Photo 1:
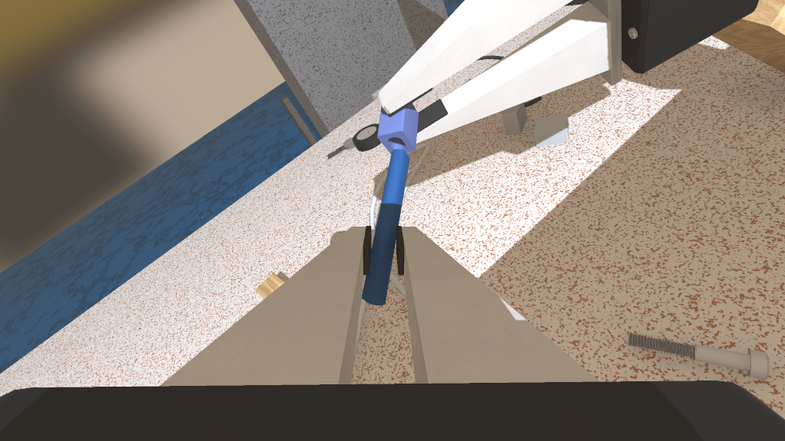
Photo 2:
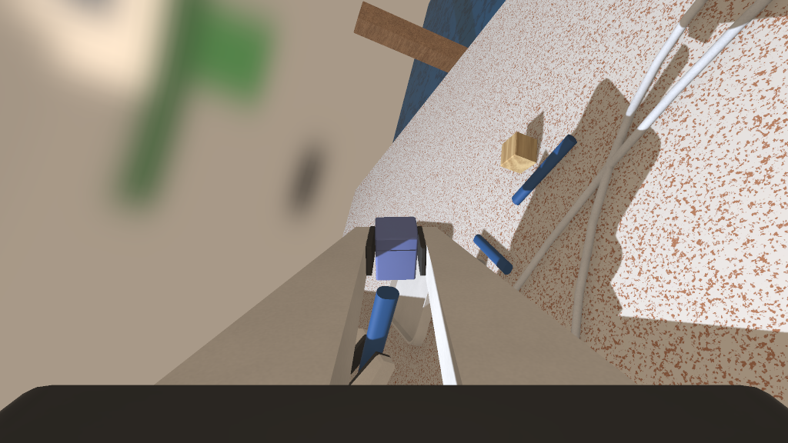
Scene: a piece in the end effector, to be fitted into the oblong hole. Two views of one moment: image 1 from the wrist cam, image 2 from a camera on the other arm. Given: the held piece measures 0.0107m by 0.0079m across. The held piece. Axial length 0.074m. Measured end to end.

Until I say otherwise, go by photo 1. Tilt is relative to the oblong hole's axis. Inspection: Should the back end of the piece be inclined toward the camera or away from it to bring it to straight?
The back end should be inclined 8.9° away from the camera.
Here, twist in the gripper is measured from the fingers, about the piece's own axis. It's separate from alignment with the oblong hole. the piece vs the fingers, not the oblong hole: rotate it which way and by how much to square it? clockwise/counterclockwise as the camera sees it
clockwise, 25.7°
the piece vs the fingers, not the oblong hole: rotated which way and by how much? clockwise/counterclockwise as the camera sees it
counterclockwise, 25.7°
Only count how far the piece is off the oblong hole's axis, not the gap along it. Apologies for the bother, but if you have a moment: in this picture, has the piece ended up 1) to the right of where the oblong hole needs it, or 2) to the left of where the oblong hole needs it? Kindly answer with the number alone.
1
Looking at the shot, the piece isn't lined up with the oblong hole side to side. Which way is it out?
Right
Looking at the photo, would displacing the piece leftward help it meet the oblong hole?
Yes
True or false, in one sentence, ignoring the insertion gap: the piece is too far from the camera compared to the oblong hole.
False, it is not too far from the camera.
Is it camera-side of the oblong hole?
Yes.
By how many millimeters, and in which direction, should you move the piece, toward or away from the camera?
5 mm away from the camera
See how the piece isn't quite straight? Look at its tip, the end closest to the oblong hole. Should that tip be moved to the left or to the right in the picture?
Left
